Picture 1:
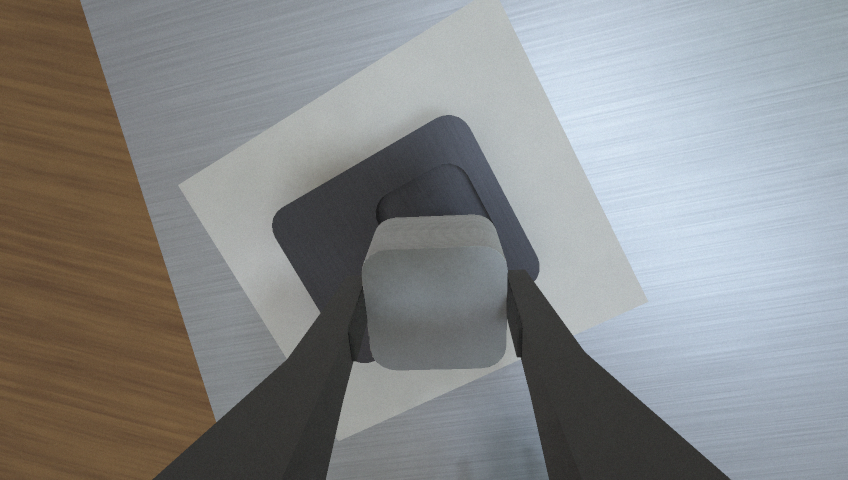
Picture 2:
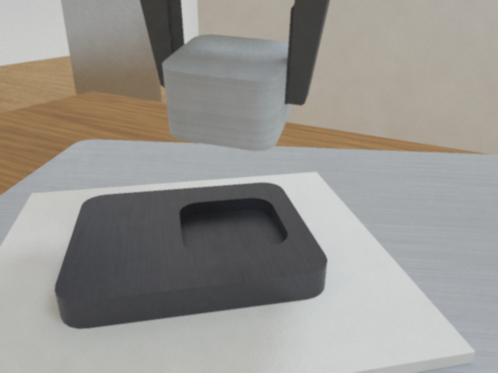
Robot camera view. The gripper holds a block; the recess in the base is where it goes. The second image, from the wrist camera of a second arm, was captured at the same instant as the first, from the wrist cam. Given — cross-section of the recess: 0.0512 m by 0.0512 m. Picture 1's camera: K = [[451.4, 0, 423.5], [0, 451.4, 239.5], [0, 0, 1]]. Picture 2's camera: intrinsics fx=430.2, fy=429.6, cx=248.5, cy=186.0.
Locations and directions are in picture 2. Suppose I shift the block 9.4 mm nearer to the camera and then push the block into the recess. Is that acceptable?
No. That move goes the wrong way. Swing the block's tail end 11.5° further from the camera, pivoting on its leading end. Twist it 26.6° anticlockwise, as seen from its tail end. Shift the block 9.4 mm further from the camera. Then push it straight in.
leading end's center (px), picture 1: x=436, y=272
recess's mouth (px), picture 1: x=436, y=225
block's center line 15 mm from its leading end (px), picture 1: x=436, y=291
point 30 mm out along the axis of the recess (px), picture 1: x=430, y=237
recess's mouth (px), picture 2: x=231, y=222
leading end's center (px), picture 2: x=232, y=120
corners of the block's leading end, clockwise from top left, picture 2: x=201, y=92, x=293, y=104, x=272, y=154, x=162, y=137
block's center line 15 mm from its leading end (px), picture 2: x=232, y=87
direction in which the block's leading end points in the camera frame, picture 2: [-0.01, 0.81, 0.59]
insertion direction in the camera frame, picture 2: [-0.01, 0.91, 0.42]
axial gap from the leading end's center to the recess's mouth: 56.4 mm
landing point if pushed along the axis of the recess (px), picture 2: x=234, y=231
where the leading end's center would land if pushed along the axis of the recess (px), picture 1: x=444, y=242
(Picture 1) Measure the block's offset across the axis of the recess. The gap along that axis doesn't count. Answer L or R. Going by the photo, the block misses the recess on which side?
R
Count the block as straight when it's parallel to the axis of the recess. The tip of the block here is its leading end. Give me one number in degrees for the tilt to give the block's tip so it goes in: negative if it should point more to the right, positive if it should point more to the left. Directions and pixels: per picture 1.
-3.8°
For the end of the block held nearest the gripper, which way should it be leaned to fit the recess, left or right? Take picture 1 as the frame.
left
